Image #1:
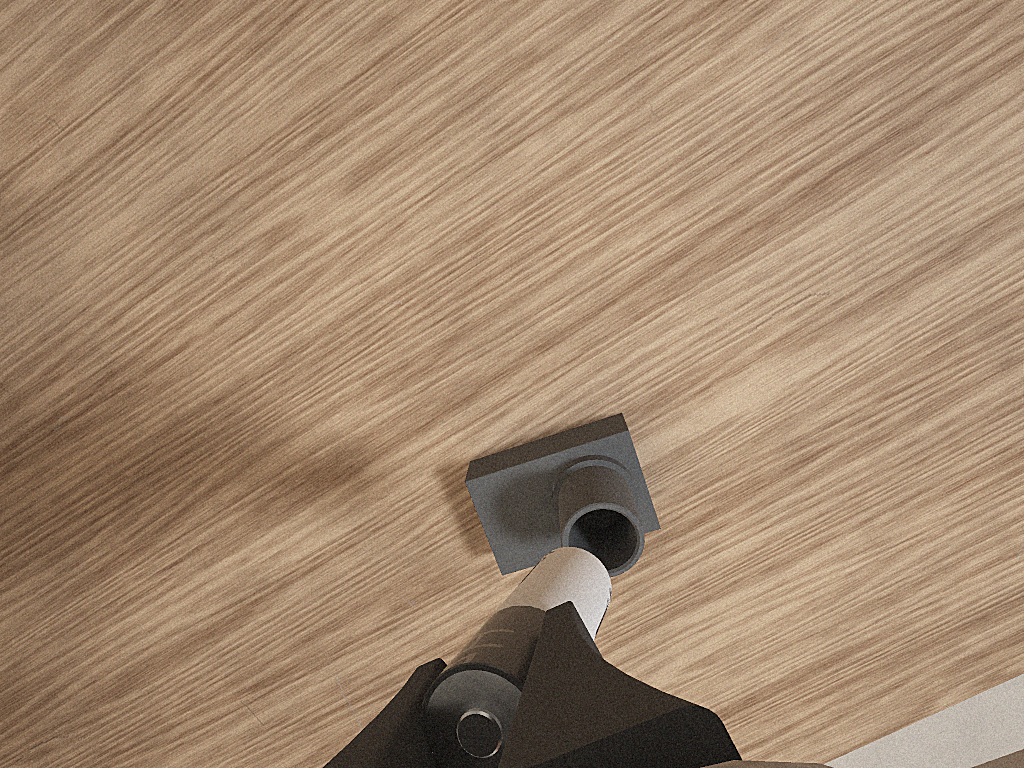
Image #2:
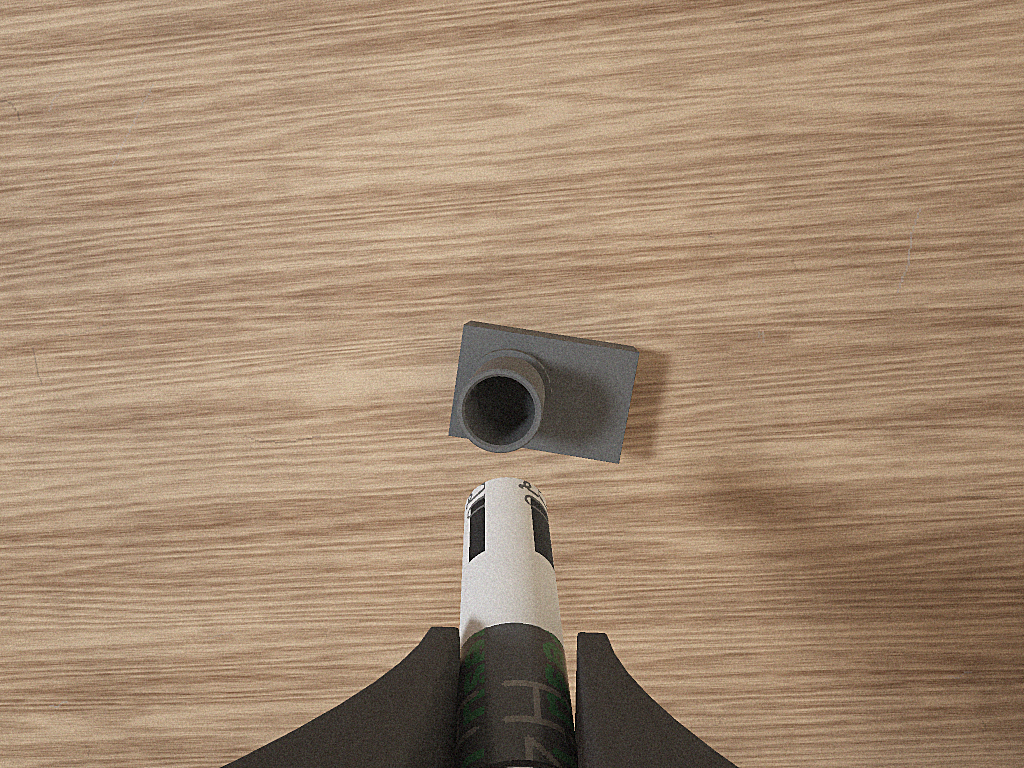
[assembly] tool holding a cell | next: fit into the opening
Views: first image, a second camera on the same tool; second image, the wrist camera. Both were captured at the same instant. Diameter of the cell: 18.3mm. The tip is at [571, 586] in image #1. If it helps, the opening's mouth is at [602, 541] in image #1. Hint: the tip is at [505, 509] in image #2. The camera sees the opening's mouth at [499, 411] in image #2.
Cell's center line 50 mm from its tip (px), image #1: [511, 682]
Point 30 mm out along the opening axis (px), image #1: [613, 600]
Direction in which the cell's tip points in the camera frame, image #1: [0.27, -0.02, 0.96]
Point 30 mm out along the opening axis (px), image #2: [488, 437]
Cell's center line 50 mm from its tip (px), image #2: [513, 708]
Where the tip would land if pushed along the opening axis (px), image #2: [516, 460]
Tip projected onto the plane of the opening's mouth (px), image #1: [565, 508]

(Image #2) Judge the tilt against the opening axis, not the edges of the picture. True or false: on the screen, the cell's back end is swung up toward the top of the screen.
False

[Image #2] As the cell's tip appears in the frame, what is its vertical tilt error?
Tip tilted up

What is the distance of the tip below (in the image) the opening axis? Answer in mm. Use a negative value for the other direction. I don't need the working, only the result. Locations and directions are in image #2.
14

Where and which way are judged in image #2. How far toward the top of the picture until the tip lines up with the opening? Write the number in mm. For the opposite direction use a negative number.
14

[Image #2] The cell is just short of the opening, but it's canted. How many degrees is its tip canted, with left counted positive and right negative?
+6°

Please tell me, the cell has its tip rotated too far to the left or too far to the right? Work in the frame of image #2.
Too far to the left.

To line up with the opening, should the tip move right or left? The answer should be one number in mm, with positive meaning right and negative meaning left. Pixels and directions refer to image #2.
-5

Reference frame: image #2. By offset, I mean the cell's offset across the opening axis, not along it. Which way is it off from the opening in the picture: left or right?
Right
